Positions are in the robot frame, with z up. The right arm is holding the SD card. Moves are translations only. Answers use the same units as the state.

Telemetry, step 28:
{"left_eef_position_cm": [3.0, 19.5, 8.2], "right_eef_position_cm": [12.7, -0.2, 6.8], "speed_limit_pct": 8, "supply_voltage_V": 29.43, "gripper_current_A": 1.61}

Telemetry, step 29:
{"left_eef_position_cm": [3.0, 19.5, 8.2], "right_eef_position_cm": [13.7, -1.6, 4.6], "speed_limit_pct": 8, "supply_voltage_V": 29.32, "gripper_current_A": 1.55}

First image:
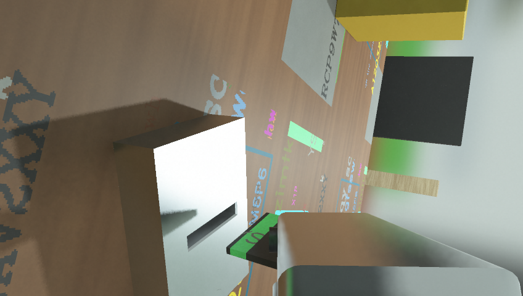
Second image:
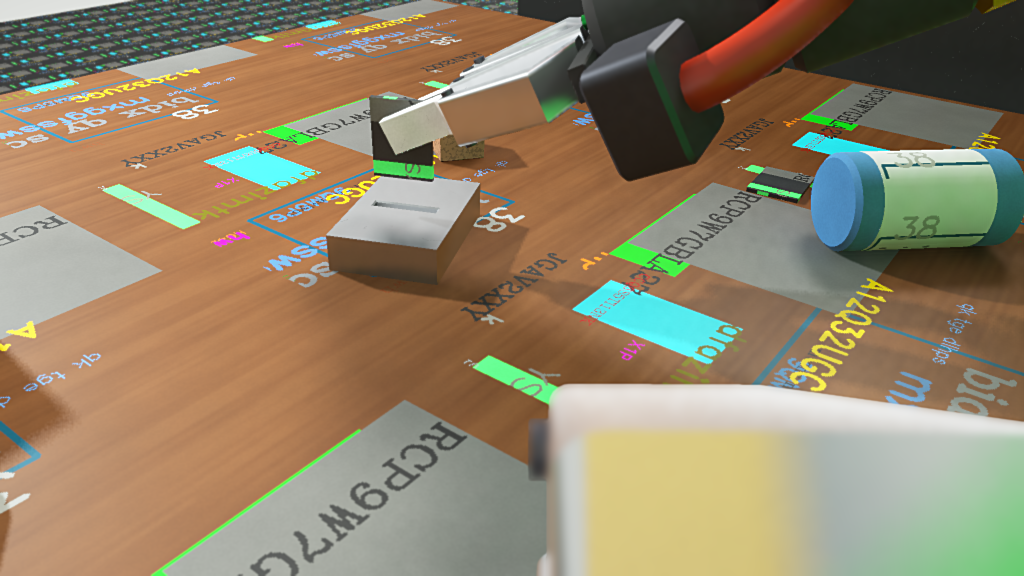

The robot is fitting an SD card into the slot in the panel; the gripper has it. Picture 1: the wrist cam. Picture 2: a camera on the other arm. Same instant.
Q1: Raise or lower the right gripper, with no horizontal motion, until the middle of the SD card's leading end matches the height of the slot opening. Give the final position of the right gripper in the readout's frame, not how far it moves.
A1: [13.7, -1.6, 3.3]

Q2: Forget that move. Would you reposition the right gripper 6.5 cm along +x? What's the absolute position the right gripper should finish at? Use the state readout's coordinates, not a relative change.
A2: [20.2, -1.6, 4.6]
